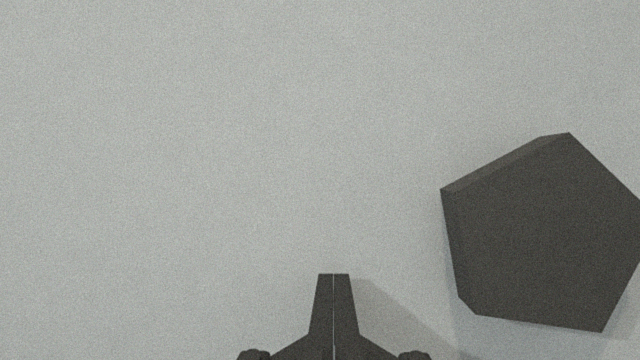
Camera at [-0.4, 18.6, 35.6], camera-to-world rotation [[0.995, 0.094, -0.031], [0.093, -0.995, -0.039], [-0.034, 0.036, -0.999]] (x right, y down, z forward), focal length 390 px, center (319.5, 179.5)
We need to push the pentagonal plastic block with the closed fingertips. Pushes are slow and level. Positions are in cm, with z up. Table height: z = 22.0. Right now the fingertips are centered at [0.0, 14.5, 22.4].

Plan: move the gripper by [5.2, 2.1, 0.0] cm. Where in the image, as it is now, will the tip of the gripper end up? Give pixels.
[493, 241]

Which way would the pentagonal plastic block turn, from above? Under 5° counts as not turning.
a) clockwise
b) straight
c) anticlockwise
b

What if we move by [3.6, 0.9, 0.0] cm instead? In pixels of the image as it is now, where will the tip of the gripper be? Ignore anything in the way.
[441, 273]

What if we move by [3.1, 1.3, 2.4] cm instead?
[449, 280]

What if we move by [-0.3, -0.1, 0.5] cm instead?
[323, 296]
